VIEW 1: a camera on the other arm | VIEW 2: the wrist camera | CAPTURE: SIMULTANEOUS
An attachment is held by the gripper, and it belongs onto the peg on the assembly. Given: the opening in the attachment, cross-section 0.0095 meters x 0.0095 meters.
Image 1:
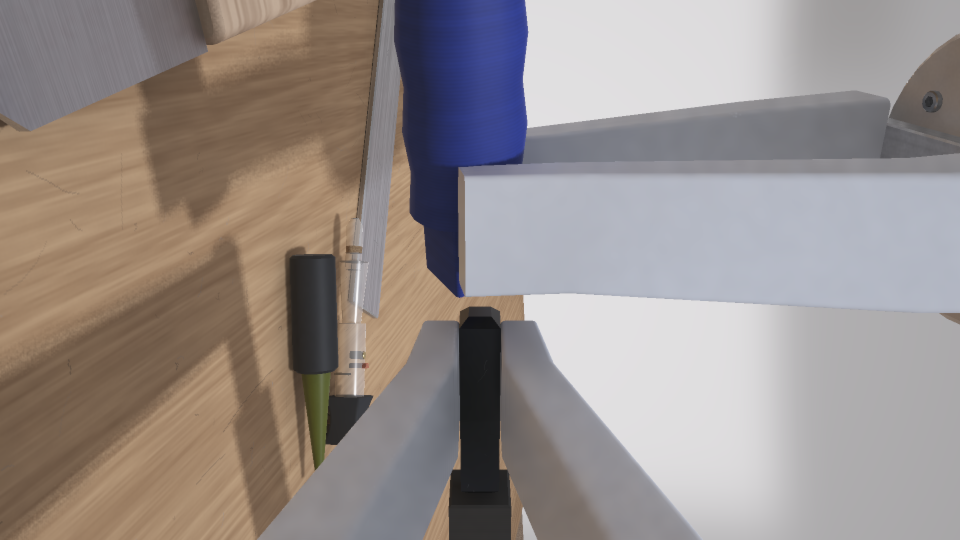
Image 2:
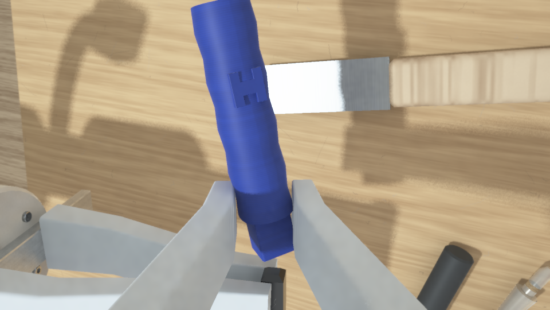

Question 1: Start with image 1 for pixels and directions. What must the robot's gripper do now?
Tilt the attachment's tail end 11.4 degrees farther from the camera, pivoting on its leading end. Roll it 30.5 degrees clockwise, as seen from its tail end. Shift the attachment 2 mm right. Then slide it straight on.
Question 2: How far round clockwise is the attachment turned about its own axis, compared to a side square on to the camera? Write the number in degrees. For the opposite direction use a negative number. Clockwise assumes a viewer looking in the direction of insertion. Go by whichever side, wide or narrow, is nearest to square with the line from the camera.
-28.8
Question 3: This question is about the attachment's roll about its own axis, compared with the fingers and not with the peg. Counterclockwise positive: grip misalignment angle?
+20.0°
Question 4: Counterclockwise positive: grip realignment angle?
-20.0°
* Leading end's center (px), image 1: (470, 272)
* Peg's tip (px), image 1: (479, 311)
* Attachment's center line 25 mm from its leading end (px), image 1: (466, 163)
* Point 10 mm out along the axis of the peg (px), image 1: (479, 267)
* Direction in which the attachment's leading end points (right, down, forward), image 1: [0.03, 0.84, 0.55]
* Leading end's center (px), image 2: (274, 248)
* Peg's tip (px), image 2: (273, 271)
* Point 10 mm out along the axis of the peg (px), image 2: (273, 248)
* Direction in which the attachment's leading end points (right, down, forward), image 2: [0.20, 0.94, 0.29]
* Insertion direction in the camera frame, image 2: [0.00, 0.94, 0.35]
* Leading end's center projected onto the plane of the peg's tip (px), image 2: (274, 268)
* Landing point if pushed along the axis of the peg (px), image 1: (471, 311)
